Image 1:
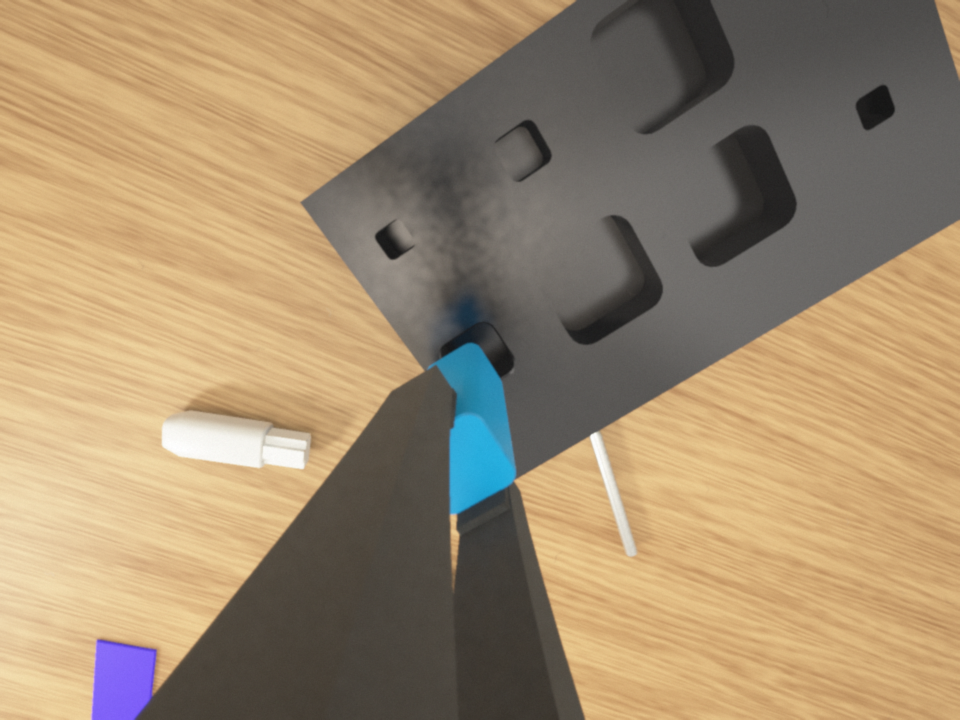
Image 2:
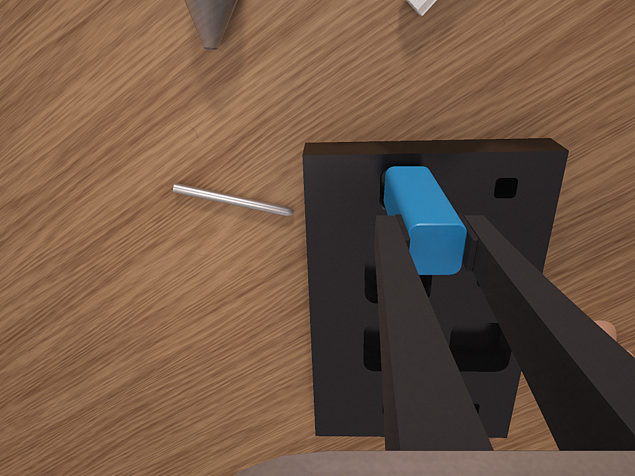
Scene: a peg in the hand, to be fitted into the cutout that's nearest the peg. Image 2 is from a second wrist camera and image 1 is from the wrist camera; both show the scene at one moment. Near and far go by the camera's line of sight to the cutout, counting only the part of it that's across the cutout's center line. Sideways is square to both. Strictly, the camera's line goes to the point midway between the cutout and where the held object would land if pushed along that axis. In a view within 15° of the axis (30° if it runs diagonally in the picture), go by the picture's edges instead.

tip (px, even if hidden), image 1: (464, 379)
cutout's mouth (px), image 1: (477, 359)
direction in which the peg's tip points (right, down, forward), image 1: [-0.01, -0.28, 0.96]
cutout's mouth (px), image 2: (403, 189)
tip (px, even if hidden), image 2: (406, 187)
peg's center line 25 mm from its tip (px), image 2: (417, 210)
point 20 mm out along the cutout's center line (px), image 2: (408, 207)
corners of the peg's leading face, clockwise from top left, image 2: (386, 167), (429, 167), (425, 206), (384, 206)
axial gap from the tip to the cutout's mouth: 10.8 mm
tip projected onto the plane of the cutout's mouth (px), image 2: (403, 178)
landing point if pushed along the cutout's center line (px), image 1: (464, 368)
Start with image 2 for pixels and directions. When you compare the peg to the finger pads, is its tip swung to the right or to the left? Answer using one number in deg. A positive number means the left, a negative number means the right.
0
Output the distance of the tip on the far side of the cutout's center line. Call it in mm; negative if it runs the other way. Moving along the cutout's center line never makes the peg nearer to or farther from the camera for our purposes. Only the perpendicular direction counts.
-5.1
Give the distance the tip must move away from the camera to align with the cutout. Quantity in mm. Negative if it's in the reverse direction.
5.1
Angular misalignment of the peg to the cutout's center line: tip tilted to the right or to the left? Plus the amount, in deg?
2 degrees left
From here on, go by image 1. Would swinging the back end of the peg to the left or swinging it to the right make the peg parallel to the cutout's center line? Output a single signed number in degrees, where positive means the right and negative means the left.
1
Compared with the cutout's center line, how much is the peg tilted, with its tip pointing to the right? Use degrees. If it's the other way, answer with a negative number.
1
